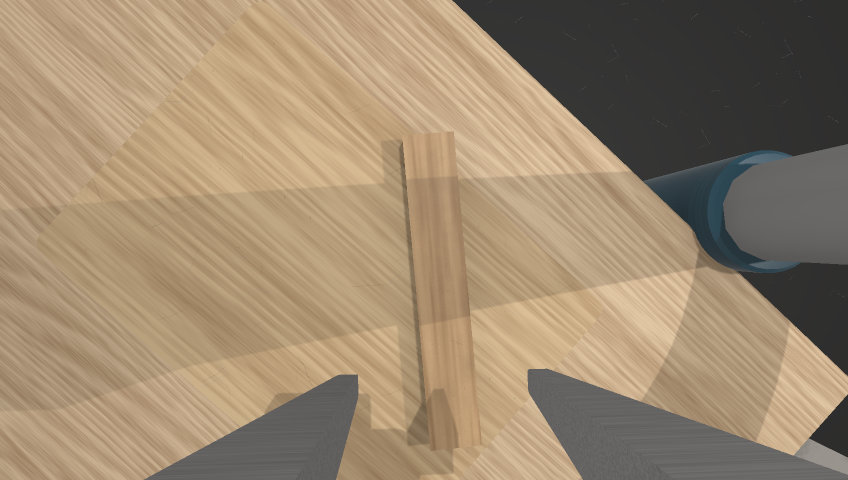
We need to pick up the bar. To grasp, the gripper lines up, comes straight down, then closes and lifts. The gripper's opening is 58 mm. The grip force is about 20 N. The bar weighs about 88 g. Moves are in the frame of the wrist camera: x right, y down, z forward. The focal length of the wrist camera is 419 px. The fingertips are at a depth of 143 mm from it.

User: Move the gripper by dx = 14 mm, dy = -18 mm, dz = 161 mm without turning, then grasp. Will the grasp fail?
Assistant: No.
